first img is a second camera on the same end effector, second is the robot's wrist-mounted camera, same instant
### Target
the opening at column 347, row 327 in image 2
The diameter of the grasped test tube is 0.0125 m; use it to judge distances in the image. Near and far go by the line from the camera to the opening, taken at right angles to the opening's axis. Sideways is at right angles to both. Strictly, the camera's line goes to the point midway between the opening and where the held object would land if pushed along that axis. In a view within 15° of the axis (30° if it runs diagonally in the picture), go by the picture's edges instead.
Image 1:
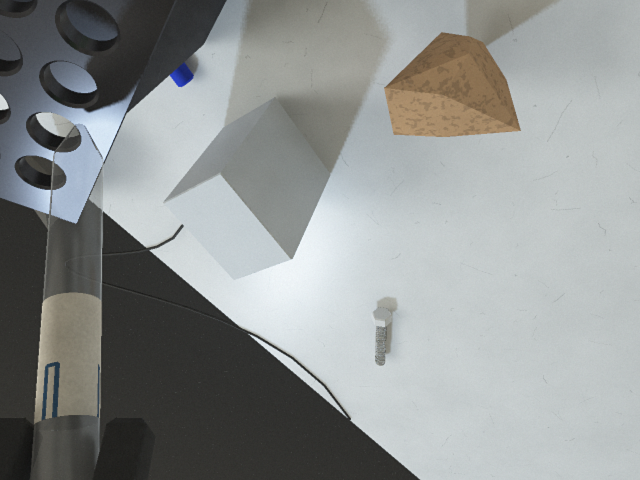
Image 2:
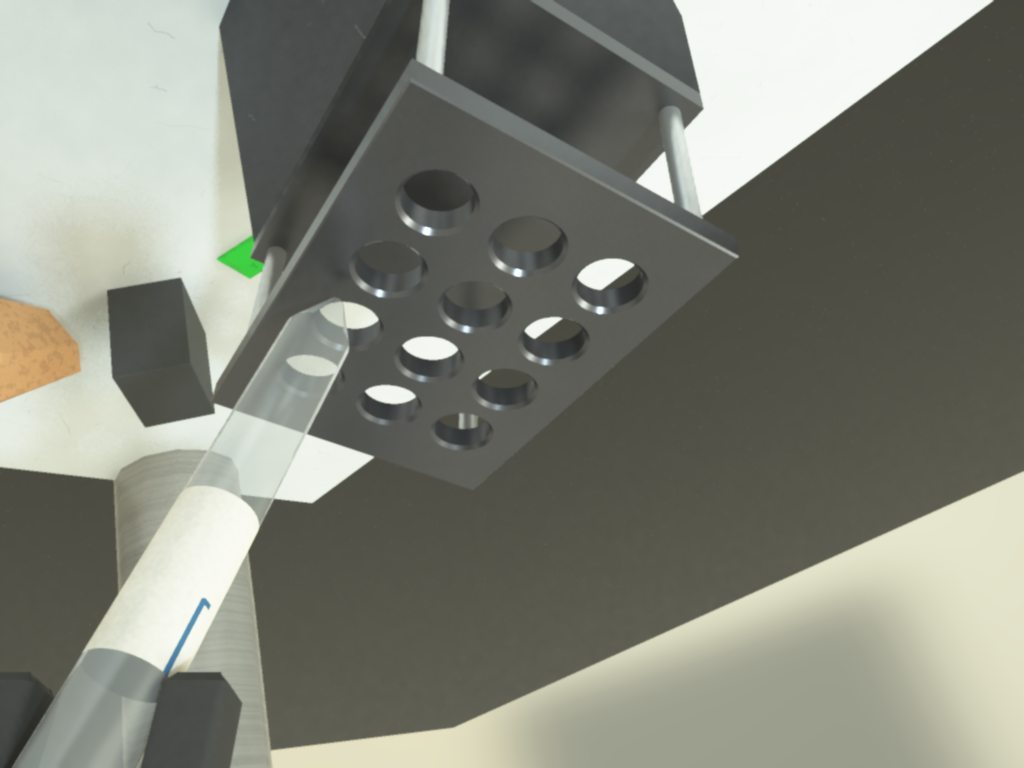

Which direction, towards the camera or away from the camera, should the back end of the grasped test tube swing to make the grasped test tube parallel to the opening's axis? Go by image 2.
away
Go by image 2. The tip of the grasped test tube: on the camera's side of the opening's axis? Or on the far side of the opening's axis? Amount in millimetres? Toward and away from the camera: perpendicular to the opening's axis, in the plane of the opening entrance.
10.8 mm to the camera's side
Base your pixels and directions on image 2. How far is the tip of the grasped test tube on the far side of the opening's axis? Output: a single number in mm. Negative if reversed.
-10.8
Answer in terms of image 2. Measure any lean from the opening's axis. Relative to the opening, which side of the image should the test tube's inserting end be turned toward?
Left
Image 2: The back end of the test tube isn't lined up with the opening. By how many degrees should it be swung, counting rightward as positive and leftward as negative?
+13°
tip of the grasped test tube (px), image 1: (80, 127)
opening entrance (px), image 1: (69, 85)
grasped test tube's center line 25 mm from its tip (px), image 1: (76, 200)
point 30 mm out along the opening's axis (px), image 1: (32, 161)
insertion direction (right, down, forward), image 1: [0.00, -0.78, 0.63]
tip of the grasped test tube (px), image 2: (336, 304)
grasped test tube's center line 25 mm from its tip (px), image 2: (289, 387)
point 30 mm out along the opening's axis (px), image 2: (328, 446)
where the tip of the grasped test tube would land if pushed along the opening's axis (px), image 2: (338, 289)
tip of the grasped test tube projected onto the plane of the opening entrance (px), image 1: (83, 118)
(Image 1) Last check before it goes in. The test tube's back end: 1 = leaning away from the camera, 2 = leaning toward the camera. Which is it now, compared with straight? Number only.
1
